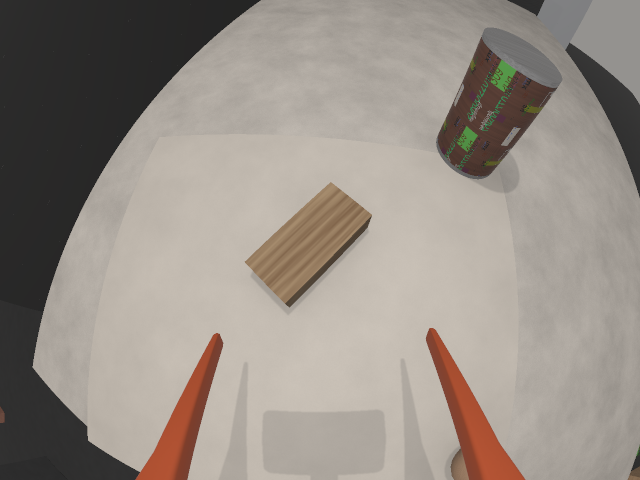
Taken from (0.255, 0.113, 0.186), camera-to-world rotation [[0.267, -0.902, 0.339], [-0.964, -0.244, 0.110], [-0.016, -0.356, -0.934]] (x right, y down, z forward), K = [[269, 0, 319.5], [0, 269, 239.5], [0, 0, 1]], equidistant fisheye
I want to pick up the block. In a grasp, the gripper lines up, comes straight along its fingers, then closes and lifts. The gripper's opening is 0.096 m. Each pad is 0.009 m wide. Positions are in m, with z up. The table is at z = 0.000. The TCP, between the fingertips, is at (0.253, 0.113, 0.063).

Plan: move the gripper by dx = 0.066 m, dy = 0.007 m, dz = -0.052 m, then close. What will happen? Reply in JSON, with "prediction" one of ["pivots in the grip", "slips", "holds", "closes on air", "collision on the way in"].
{"prediction": "collision on the way in"}
